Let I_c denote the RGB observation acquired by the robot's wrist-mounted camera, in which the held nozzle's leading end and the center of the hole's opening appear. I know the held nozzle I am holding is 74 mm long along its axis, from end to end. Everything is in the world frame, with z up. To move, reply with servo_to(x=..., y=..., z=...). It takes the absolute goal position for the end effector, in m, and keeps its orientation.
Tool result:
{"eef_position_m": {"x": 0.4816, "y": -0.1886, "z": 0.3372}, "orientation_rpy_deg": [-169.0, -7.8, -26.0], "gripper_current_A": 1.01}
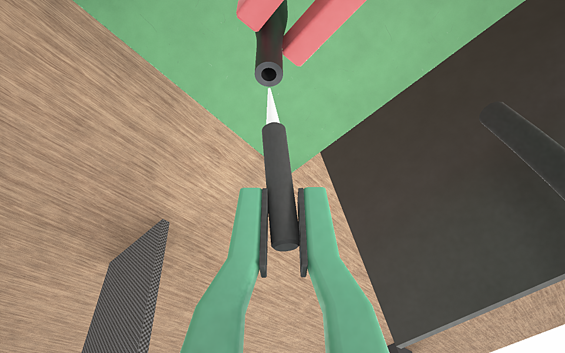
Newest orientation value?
[-169.0, -7.8, -26.0]
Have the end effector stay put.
servo_to(x=0.4816, y=-0.1886, z=0.3372)
